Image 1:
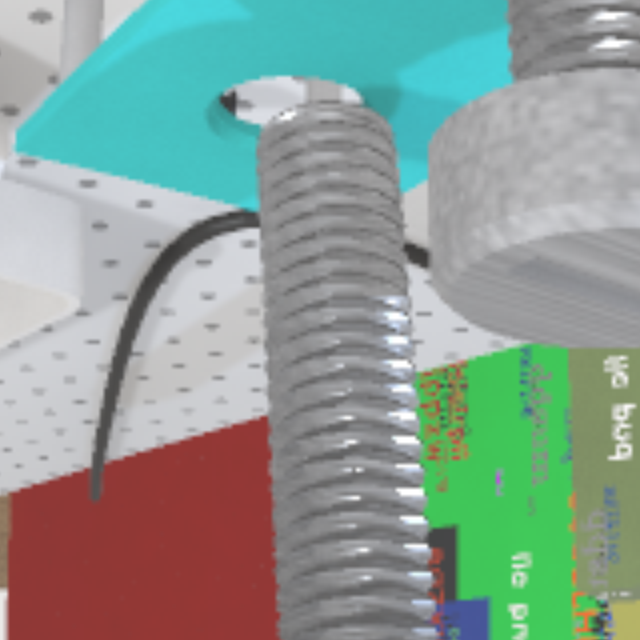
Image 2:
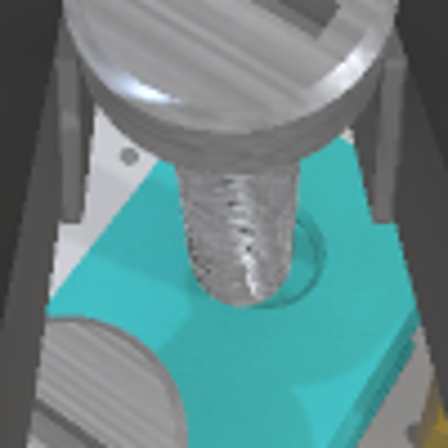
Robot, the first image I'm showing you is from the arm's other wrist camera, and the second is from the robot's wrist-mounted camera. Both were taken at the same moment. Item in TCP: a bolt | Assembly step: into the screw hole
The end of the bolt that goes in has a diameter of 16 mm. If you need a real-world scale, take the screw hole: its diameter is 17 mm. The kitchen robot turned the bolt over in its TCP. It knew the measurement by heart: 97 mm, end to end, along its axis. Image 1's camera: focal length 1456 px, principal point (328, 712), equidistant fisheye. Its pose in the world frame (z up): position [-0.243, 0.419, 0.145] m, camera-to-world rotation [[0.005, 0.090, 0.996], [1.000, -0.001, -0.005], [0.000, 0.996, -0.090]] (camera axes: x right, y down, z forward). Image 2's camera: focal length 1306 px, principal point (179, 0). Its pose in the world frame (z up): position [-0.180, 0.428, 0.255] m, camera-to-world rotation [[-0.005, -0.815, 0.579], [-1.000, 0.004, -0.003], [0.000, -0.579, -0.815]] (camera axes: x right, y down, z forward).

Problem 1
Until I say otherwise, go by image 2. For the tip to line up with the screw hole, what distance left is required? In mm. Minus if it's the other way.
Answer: -3.6
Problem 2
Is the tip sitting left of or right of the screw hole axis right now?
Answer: Left
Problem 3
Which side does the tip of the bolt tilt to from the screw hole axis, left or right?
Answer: Right
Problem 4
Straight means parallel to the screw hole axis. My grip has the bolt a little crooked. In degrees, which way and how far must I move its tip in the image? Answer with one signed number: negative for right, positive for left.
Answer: 2°
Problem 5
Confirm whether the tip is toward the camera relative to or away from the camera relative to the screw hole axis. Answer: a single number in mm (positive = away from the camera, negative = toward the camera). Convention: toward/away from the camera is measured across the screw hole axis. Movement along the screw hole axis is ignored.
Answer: -3.7
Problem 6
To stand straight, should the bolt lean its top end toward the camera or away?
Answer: away
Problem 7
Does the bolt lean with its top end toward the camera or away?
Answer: toward
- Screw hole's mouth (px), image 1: (290, 117)
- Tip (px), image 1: (325, 139)
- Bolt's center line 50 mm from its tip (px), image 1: (352, 550)
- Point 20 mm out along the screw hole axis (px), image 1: (289, 273)
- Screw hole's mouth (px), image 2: (264, 250)
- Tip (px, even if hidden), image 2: (240, 257)
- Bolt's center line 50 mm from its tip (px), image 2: (236, 146)
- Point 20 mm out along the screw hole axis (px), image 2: (272, 192)
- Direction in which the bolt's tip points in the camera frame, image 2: [0.05, 0.44, 0.89]
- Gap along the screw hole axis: 4.6 mm
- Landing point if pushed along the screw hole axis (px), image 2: (239, 269)
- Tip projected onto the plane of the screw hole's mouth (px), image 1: (325, 104)
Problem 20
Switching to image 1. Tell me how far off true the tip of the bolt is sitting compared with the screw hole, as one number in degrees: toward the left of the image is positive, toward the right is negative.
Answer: 3°
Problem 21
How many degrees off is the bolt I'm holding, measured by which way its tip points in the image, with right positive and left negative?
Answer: -3°
